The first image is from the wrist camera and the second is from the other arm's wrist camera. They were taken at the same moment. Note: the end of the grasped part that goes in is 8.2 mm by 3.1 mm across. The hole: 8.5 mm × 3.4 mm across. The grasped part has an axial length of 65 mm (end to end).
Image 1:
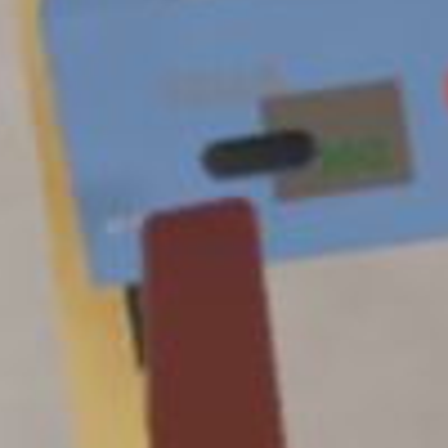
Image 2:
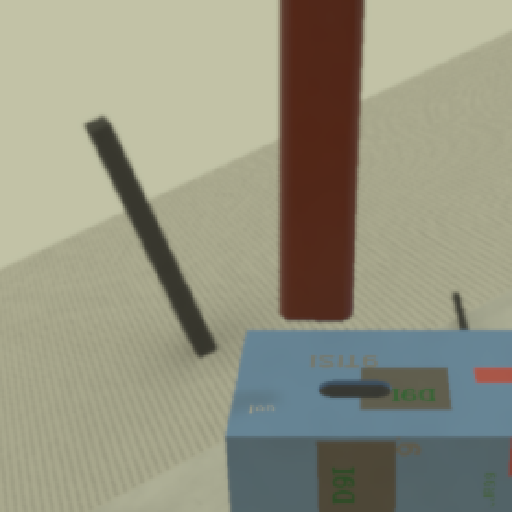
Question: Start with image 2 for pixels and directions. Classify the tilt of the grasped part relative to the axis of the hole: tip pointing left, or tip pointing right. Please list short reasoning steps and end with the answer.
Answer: Tip at (315, 317)
30 mm back along its center line: (321, 55)
If it were straight, that would be at (308, 55)
The difference has a component of 12.4 px right
At about 10.14 px/mm, that's 12.4 / 10.14 = 1.2 mm
Its rear end leans asin(1.2 / 30) = 2° that way, so its tip points left
Final answer: left
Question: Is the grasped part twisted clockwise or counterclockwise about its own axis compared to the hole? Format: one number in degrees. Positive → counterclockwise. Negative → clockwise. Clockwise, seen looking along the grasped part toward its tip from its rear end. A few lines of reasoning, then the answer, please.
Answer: Across its tip, its midline runs from (284, 316) to (347, 317)
Matched to the hole, that would run from (284, 316) to (347, 318)
So it's rolled about 2° counterclockwise
Final answer: 2
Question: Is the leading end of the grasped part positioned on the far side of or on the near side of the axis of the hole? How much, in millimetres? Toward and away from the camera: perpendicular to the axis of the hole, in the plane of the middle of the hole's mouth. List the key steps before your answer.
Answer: Image 2: tip at (315, 317), hole at (355, 389)
Image 1: tip at (198, 219), hole at (258, 155)
Let g be the gap along the axis, d the offset away from image 2's camera, and s the offset to the right in image 2
s ≈ -4.3 mm
In image 2 it looks 7.9 mm out along the axis: 0.83 g + 0.56 d + 0.01 s = 7.9
In image 1 it looks 4.2 mm out along the axis: 0.47 g - 0.87 d - 0.14 s = 4.2
Solving: g = 9.1 mm, d = 0.8 mm
Final answer: far side, 0.8 mm
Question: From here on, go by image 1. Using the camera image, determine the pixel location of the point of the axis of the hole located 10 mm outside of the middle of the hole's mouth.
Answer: (262, 224)
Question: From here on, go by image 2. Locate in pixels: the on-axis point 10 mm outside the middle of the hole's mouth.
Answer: (354, 313)
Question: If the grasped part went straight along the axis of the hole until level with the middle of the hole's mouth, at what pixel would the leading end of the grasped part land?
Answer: (317, 385)
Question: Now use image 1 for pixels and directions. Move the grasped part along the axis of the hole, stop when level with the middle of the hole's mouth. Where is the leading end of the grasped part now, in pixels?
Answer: (198, 156)
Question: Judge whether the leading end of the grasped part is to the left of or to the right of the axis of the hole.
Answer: left
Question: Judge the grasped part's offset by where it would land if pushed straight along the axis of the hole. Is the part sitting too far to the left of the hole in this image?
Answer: Yes
